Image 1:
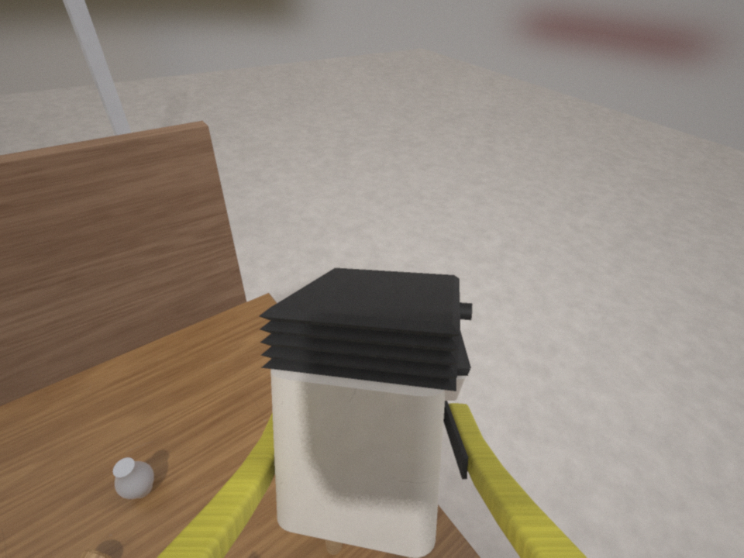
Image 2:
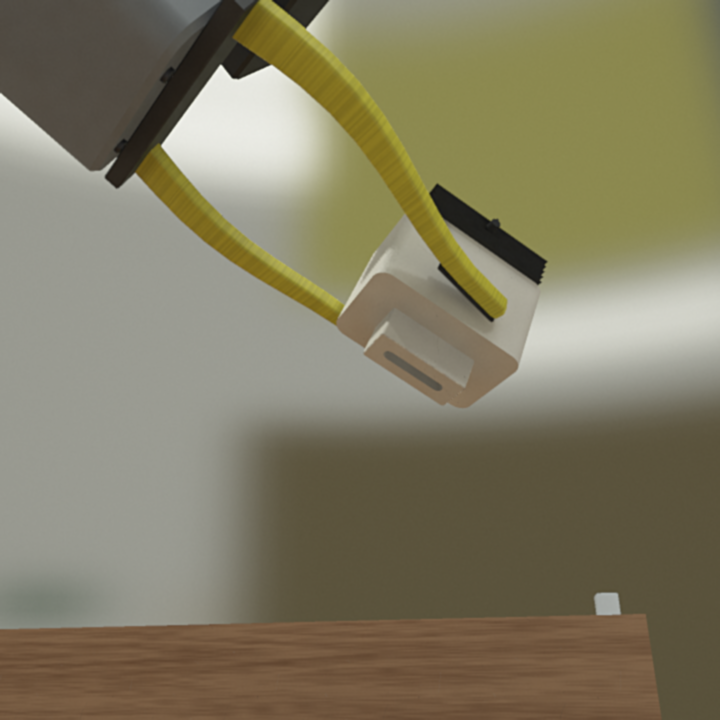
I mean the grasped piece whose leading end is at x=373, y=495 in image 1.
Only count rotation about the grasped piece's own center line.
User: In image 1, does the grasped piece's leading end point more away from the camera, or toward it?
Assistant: Away
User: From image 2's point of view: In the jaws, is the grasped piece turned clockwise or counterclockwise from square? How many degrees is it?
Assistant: Counterclockwise, 12 deg
